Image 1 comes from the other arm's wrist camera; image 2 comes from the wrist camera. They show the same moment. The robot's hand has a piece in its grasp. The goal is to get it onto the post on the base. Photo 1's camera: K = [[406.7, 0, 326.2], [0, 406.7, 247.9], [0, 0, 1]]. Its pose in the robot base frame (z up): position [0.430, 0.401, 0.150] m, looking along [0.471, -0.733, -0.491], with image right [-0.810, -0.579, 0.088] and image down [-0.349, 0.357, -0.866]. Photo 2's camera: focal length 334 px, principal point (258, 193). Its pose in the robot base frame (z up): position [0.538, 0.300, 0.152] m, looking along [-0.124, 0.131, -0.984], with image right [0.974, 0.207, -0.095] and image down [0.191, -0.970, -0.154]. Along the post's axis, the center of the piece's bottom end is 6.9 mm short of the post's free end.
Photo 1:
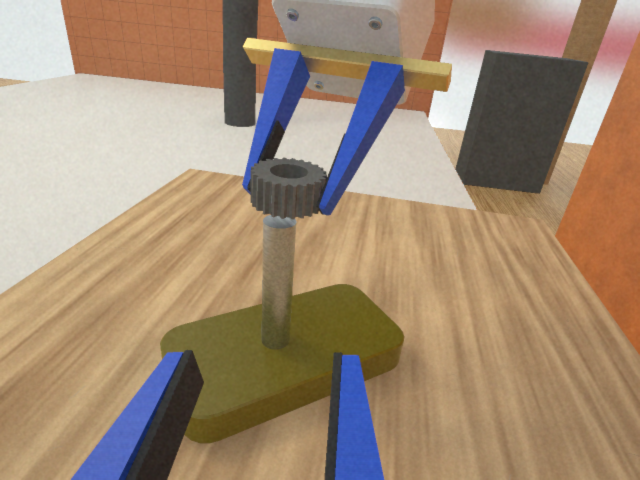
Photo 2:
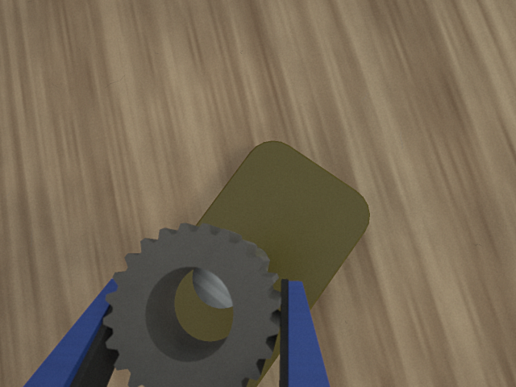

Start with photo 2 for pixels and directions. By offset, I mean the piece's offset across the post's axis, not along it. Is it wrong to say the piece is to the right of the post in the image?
Yes

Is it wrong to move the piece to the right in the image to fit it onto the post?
No

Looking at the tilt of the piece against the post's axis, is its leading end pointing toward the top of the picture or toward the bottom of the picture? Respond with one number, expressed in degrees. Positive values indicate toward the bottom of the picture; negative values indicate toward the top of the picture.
1.8

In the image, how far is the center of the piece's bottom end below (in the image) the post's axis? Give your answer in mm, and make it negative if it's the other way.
4.2

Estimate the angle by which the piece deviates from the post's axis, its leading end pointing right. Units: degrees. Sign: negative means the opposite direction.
1.4

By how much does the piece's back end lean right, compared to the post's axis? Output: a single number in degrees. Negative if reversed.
-1.4

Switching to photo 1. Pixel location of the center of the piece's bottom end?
(287, 202)

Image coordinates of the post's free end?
(279, 221)

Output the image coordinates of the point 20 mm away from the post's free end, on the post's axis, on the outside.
(281, 172)

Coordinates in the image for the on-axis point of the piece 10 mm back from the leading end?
(288, 178)

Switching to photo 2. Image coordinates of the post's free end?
(221, 277)

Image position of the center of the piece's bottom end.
(209, 302)

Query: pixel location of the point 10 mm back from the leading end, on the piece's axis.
(194, 310)

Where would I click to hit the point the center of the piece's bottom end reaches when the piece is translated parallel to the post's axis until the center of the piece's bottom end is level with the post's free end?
(217, 296)

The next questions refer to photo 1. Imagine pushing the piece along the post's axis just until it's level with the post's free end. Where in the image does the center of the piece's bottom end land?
(286, 217)

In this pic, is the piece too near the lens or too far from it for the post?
Too far
